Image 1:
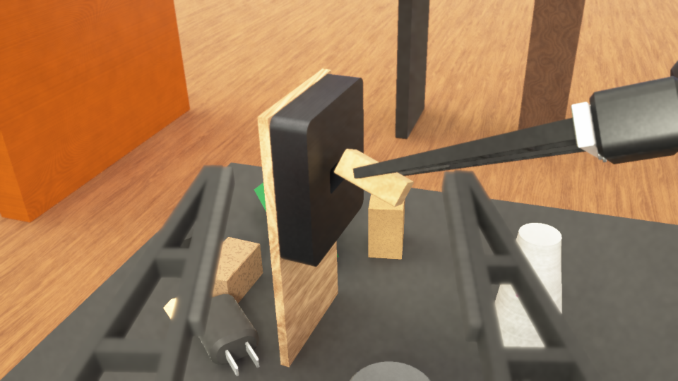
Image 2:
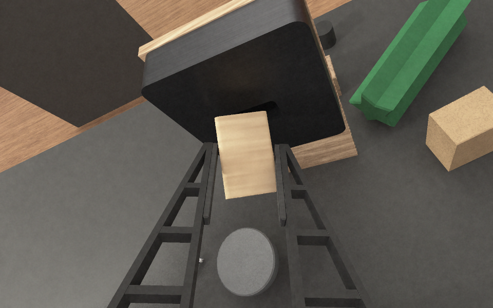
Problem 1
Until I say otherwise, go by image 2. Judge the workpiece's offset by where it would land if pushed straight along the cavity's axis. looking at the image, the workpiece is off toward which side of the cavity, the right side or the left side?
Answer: the left side

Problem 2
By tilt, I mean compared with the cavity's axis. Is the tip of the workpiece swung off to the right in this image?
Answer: No.

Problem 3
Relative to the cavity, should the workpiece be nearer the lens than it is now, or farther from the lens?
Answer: Farther

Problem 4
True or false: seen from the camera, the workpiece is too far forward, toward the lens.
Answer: True

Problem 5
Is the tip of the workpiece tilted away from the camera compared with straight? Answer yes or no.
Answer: no

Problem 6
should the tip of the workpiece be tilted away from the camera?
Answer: yes
